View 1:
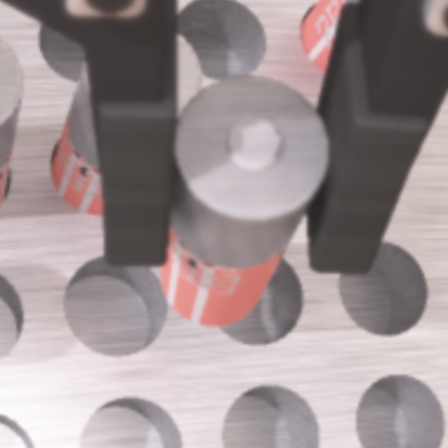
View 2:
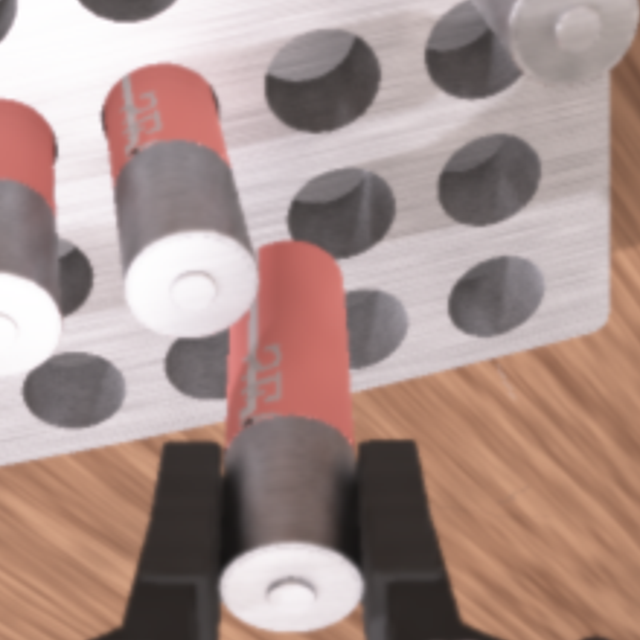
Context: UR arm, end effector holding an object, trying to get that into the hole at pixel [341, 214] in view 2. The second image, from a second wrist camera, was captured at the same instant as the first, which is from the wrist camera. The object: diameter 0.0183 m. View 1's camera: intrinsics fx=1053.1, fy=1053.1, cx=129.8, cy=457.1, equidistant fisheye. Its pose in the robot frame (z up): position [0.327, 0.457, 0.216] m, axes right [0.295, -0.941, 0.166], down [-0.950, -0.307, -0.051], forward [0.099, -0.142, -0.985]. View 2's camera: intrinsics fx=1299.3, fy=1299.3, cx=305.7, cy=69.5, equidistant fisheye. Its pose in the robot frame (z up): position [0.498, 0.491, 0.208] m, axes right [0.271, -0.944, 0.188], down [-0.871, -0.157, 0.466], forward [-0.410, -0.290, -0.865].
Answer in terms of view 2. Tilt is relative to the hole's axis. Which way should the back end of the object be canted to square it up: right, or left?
It should be canted right.
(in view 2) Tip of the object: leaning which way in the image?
Right
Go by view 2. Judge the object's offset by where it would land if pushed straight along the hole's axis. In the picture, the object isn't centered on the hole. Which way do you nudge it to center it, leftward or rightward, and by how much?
Rightward, 12.4 mm
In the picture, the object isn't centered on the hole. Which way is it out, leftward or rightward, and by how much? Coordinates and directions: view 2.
Leftward, 12.4 mm
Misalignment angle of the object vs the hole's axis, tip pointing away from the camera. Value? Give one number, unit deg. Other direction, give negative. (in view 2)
3
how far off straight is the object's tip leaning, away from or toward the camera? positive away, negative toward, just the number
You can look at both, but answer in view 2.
+3°
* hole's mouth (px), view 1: (255, 295)
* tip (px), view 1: (212, 276)
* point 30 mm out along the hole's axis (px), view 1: (305, 260)
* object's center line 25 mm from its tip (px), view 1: (224, 237)
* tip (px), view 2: (288, 284)
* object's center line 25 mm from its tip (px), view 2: (289, 384)
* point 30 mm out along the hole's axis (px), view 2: (381, 320)
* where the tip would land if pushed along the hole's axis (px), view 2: (271, 226)
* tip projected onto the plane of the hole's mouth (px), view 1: (191, 295)
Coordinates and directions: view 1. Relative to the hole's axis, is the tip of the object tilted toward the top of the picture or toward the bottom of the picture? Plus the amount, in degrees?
1° down
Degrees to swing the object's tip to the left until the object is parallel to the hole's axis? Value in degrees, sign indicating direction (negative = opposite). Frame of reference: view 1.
10
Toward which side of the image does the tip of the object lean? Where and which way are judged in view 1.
Right
